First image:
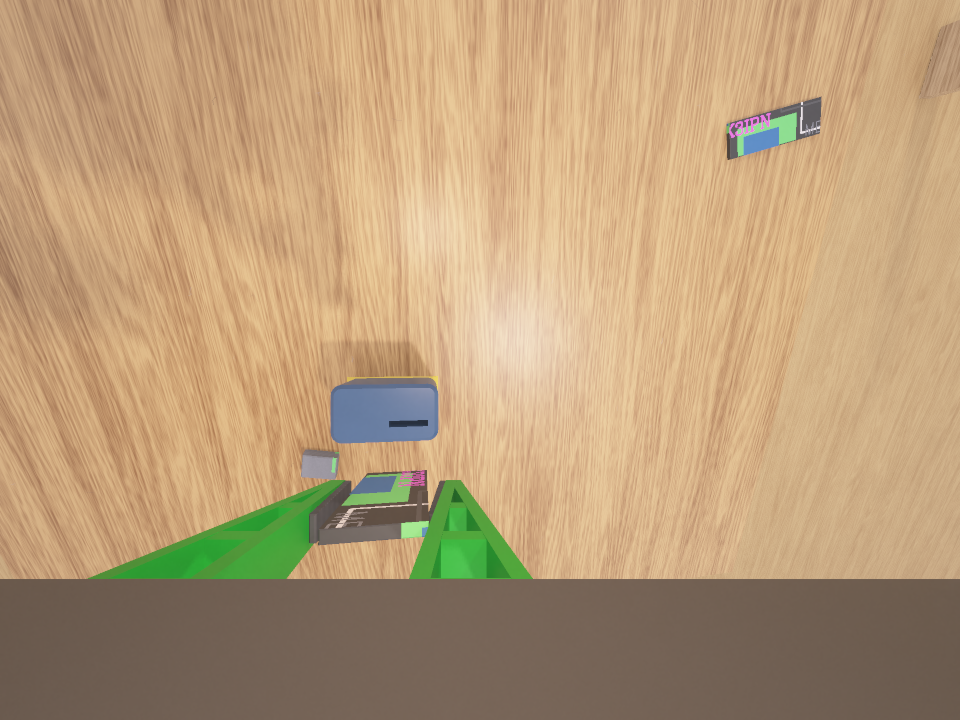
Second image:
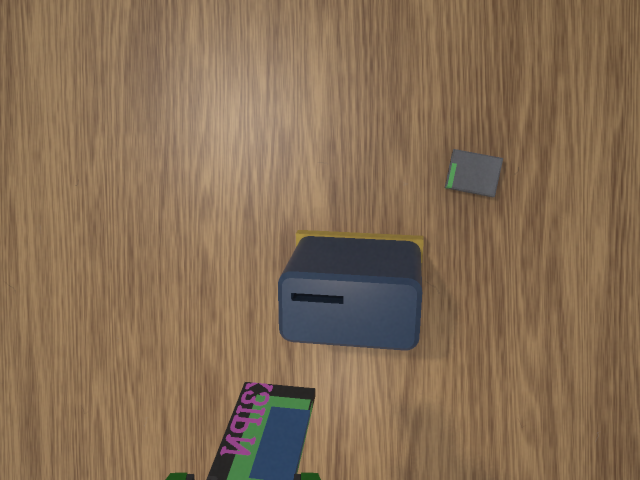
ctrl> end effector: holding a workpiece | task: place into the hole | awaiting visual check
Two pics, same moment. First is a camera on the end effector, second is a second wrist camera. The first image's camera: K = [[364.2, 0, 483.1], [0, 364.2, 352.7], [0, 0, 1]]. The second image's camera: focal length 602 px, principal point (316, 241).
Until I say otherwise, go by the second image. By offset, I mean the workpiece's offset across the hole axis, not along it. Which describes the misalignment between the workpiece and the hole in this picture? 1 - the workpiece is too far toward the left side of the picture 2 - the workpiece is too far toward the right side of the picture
1
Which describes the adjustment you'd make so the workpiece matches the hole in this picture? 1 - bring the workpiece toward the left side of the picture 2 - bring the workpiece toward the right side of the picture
2
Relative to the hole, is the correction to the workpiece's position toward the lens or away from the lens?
Away from the lens
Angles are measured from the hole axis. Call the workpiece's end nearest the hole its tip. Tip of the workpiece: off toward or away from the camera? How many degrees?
Toward, 9°
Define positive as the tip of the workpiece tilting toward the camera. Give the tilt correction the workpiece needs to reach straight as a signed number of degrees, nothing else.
-9
